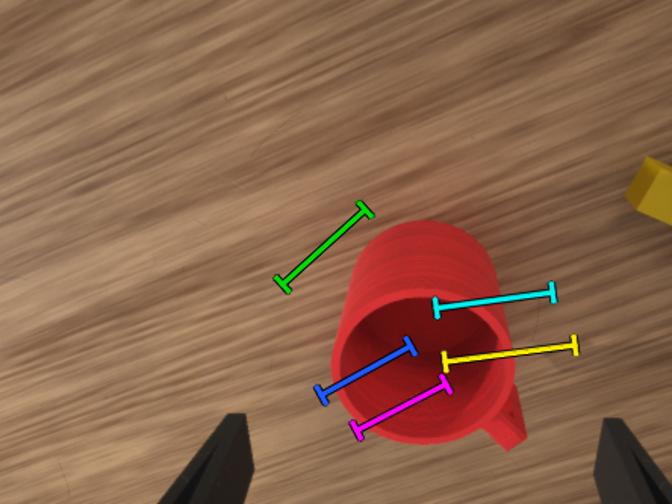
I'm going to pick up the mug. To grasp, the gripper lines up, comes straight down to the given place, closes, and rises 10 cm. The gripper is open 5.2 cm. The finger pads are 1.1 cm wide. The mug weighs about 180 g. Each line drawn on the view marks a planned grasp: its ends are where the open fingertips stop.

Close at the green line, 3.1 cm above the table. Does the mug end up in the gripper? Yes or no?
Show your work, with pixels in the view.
Open fingertips: (282, 284) and (365, 209)
Way in: clear.
Between the pads: nothing. They close 1.3 cm to the side of it.
Answer: No
